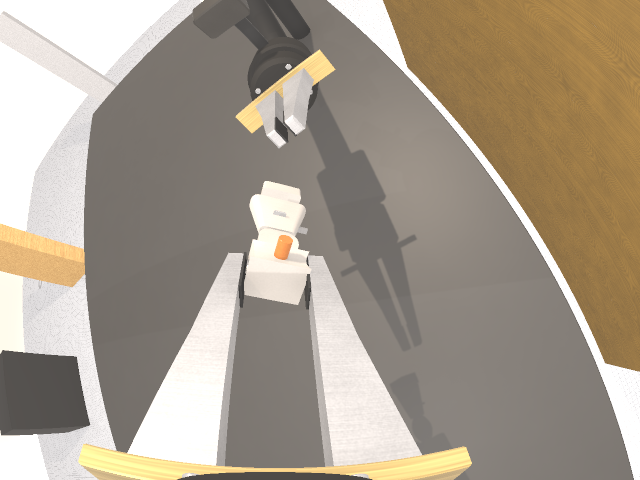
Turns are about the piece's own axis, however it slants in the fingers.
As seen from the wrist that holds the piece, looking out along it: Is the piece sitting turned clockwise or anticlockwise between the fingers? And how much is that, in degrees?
12° clockwise

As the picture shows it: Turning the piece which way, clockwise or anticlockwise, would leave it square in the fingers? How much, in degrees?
12° anticlockwise

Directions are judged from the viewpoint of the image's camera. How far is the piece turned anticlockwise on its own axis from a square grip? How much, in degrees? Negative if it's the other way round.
-12
